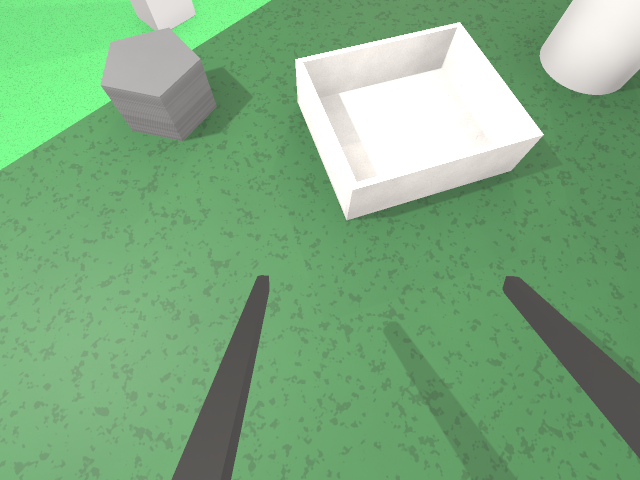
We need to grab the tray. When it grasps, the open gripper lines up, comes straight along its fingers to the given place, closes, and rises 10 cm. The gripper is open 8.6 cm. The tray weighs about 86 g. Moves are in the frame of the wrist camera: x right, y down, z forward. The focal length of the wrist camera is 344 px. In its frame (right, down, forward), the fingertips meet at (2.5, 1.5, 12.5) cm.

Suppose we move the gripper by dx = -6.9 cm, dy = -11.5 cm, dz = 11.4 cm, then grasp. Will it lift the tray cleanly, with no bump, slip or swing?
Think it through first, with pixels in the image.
Open fingertips: (194, 96) and (318, 97)
Their height above the table: 1.4 cm
Way in: a finger hits the tray at (323, 107).
Answer: No.

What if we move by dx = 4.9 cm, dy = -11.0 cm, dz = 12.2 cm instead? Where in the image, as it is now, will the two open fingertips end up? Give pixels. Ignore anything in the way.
(362, 107) and (481, 108)

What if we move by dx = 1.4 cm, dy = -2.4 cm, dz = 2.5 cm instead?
(310, 219) and (505, 220)
